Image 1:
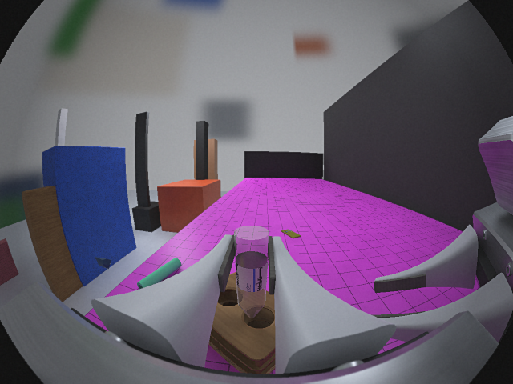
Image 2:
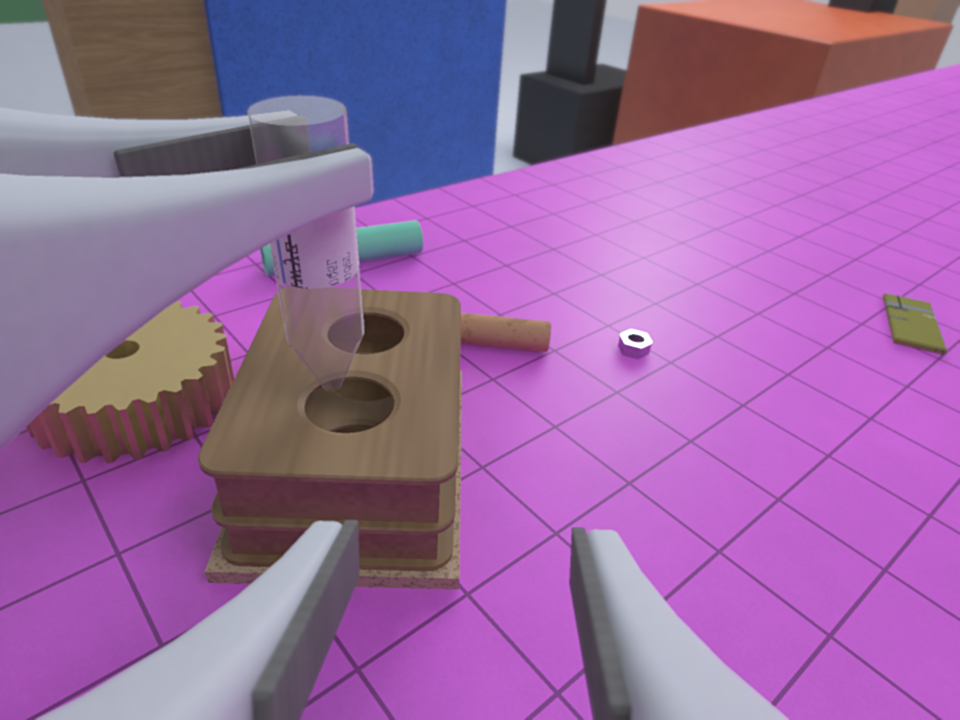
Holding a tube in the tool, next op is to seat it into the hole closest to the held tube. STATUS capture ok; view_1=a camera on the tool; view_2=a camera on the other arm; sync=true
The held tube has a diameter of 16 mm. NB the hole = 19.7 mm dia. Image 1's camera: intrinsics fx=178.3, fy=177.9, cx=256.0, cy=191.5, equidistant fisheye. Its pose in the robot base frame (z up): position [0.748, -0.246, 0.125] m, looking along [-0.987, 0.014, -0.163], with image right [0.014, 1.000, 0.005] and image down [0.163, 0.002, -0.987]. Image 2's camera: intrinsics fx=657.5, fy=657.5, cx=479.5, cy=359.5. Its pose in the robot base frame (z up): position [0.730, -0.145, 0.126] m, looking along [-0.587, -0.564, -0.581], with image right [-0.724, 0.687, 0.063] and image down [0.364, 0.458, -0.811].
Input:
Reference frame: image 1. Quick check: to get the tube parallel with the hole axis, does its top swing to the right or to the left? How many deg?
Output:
Left, 1 deg
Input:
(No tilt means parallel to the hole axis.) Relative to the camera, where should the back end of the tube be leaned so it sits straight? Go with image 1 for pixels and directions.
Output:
Away from the camera
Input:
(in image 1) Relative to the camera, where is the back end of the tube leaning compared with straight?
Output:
Toward the camera
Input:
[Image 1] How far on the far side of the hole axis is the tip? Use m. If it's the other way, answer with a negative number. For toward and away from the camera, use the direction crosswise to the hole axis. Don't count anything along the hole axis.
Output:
-0.0013
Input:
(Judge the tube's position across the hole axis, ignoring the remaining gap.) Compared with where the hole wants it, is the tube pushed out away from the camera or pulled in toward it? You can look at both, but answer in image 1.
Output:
Pulled in
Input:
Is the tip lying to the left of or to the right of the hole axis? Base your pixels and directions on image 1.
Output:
Left
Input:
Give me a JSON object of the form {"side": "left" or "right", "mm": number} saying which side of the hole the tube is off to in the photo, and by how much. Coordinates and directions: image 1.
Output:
{"side": "left", "mm": 4.7}
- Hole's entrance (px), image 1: (259, 316)
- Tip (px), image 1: (251, 315)
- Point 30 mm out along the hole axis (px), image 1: (259, 281)
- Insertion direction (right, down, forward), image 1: [0.00, 0.99, 0.16]
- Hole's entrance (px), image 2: (349, 400)
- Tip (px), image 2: (332, 385)
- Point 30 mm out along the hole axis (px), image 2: (341, 281)
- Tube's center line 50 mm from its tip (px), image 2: (304, 167)
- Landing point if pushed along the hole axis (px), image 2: (332, 392)
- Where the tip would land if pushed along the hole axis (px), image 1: (251, 317)
